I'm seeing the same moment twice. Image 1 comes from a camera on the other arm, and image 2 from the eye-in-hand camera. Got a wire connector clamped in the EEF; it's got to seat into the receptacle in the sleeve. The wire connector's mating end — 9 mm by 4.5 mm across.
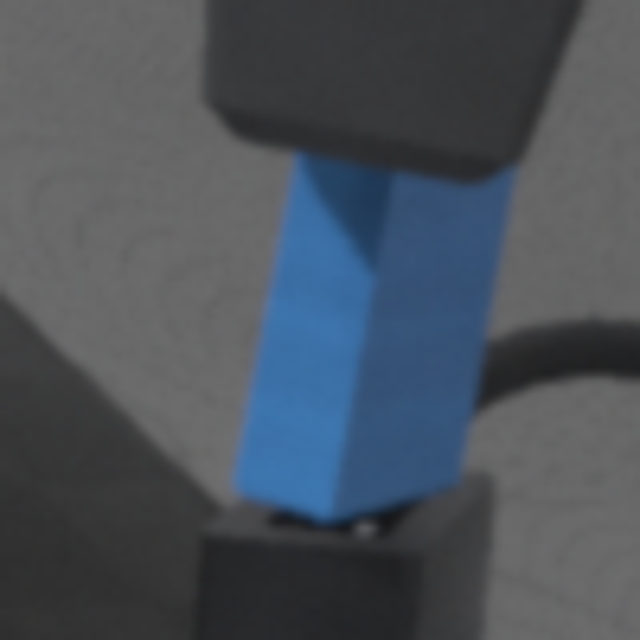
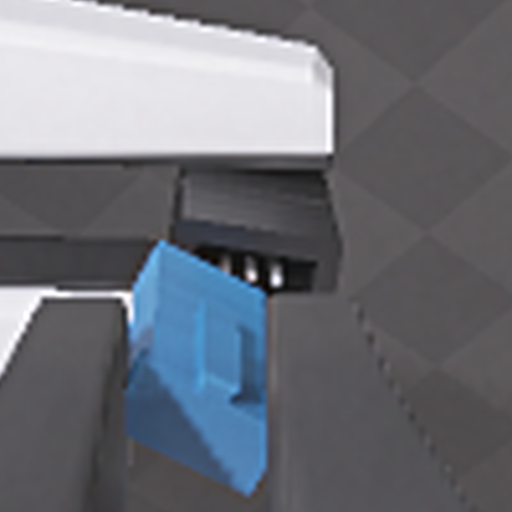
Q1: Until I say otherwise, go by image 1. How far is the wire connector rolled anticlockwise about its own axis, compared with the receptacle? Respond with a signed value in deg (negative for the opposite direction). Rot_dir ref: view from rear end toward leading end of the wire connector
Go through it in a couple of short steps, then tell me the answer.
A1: Across its leading end, its midline runs from (299, 479) to (394, 509)
Matched to the receptacle, that would run from (290, 482) to (402, 505)
So it's rolled about 19° clockwise
=> -19

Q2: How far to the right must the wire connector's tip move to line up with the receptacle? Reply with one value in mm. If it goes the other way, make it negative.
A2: 0.4

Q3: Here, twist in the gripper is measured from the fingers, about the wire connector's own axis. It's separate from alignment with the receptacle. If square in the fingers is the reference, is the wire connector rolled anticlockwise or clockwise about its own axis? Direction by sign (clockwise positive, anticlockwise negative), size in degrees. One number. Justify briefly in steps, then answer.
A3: Across its leading end, its midline runs from (299, 479) to (394, 509)
Square in the fingers, that would run from (288, 484) to (404, 503)
So it's rolled about 29° clockwise
=> 29

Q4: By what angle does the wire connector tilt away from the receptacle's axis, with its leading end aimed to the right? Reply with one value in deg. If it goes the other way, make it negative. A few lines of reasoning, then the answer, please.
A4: Leading end at (346, 494)
10 mm back along its center line: (396, 231)
If it were straight, that would be at (368, 228)
The difference has a component of 27.3 px to the right
At about 25.87 px/mm, that's 27.3 / 25.87 = 1.1 mm
Its rear end leans asin(1.1 / 10) = 6° that way, so its leading end points to the left
=> -6

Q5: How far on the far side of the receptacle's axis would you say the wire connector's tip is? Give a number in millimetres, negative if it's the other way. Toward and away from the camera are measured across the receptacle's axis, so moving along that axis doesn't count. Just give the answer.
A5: -4.2

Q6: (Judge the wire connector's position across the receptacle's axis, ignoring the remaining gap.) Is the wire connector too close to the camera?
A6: Yes.

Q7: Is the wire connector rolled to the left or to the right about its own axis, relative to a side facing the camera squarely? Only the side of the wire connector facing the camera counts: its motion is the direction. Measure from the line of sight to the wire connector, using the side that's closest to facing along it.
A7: left

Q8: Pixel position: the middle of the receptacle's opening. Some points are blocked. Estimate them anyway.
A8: (356, 501)

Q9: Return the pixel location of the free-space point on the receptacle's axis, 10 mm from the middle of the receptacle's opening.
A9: (377, 243)

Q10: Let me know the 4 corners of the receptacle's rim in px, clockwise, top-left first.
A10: (259, 525), (328, 467), (446, 479), (386, 537)

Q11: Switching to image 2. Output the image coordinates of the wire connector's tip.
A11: (198, 288)

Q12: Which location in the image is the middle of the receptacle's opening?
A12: (251, 282)

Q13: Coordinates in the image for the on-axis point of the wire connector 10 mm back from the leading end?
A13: (196, 356)

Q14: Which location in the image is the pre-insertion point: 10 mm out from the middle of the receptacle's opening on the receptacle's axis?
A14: (254, 335)

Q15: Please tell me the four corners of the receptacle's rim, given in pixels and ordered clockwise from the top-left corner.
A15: (196, 242), (317, 261), (306, 323), (186, 303)

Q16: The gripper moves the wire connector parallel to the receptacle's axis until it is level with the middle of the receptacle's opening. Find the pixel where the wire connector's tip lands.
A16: (198, 282)

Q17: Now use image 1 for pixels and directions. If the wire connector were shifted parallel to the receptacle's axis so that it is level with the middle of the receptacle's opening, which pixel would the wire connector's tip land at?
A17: (343, 528)
